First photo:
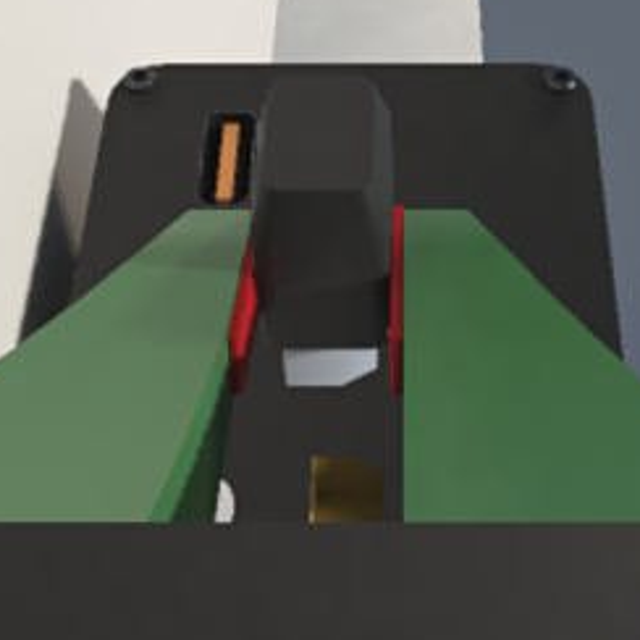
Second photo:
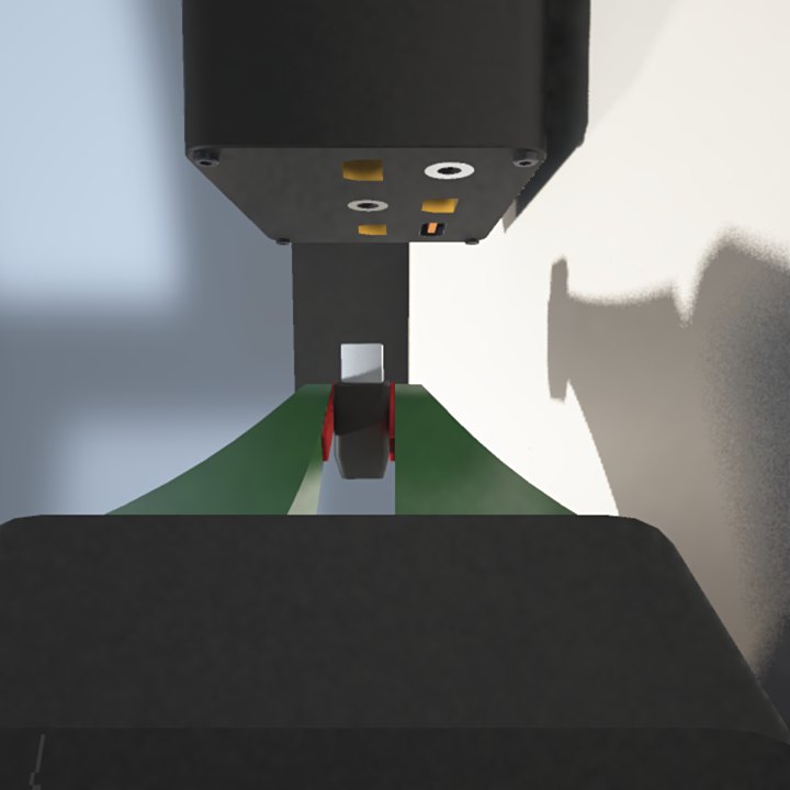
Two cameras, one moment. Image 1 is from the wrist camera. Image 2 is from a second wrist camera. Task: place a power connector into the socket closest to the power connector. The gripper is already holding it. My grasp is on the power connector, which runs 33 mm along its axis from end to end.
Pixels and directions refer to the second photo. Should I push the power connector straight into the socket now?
Yes. It's lined up and straight, so slide it straight in.
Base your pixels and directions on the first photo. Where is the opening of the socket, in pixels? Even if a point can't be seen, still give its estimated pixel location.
[346, 508]
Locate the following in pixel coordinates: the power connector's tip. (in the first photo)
[334, 329]
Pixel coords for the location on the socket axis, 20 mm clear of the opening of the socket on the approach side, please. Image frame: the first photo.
[341, 432]
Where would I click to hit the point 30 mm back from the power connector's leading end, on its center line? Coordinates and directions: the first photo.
[320, 150]
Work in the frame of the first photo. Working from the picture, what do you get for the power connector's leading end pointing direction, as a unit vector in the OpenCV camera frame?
[0.00, 0.63, 0.78]
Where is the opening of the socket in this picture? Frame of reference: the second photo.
[361, 170]
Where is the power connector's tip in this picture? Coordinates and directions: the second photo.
[362, 344]
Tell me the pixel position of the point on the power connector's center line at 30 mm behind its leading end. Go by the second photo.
[363, 462]
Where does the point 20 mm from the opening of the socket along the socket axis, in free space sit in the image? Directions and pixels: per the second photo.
[362, 252]
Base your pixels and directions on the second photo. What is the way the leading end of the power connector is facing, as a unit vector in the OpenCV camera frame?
[0.00, -1.00, -0.06]
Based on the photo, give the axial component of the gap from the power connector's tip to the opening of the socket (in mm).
42.7 mm
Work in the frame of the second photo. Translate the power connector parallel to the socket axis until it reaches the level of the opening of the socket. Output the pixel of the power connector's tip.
[362, 170]
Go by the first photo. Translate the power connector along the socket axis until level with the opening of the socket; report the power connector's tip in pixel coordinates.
[346, 508]
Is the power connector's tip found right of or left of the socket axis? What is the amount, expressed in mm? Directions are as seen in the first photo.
left, 0.1 mm
